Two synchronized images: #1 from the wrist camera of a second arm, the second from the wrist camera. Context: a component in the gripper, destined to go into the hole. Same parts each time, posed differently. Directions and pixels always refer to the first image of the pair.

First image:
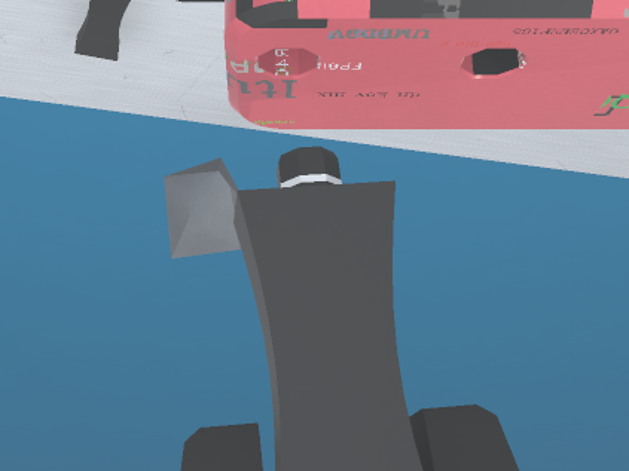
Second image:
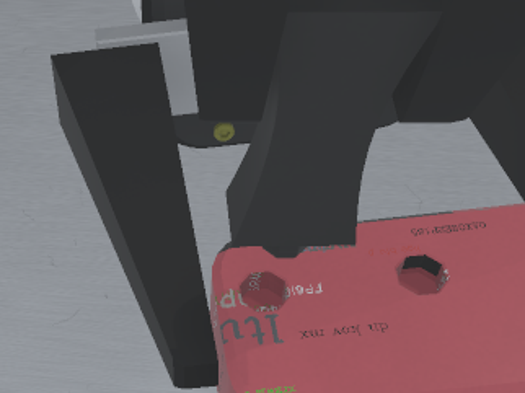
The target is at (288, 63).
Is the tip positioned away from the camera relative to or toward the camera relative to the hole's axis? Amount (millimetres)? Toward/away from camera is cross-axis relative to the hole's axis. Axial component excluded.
0.4 mm toward
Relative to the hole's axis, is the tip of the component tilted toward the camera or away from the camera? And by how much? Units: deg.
2° away
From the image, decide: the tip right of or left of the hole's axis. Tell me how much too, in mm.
1.8 mm right
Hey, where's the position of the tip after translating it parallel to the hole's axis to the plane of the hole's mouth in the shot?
(303, 62)
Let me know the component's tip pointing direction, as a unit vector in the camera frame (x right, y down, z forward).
[-0.09, -0.91, 0.40]

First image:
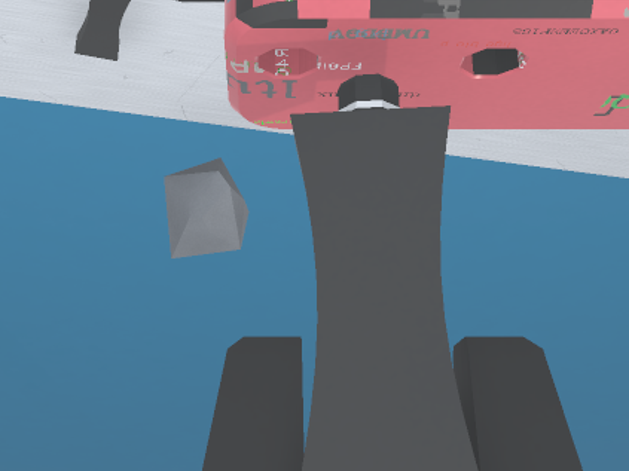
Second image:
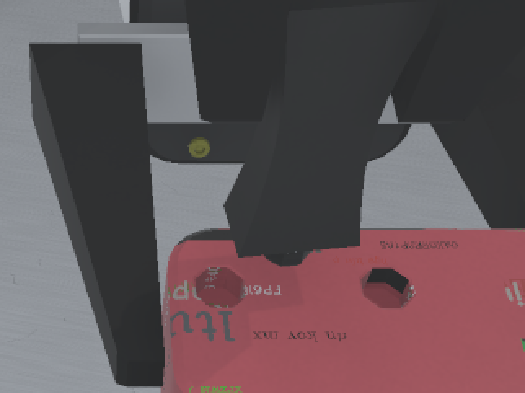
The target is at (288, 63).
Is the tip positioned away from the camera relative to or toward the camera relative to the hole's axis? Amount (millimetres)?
2.2 mm toward
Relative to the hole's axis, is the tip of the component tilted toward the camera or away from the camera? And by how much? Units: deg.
3° away
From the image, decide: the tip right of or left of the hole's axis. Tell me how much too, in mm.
8.9 mm right
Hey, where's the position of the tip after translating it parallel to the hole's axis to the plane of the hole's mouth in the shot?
(365, 51)
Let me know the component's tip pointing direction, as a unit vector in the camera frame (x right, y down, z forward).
[0.00, -0.91, 0.41]

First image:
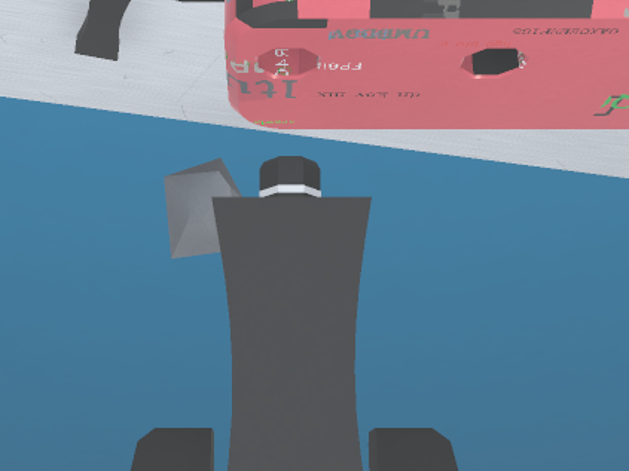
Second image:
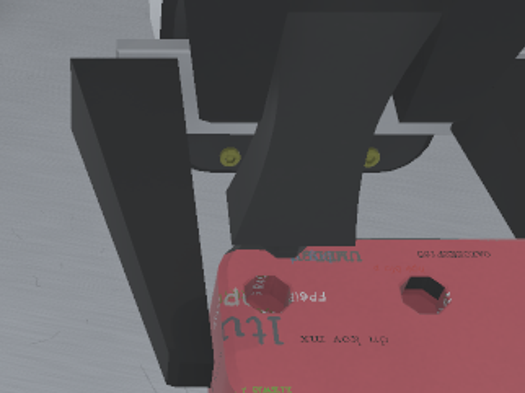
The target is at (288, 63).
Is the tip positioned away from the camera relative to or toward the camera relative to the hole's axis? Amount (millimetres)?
0.0 mm
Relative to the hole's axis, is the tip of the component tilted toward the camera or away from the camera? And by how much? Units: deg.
0°
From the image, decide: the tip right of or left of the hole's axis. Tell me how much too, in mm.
0.0 mm
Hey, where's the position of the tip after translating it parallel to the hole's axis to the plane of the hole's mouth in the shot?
(288, 63)
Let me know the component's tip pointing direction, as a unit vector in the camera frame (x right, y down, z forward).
[0.00, -0.93, 0.36]
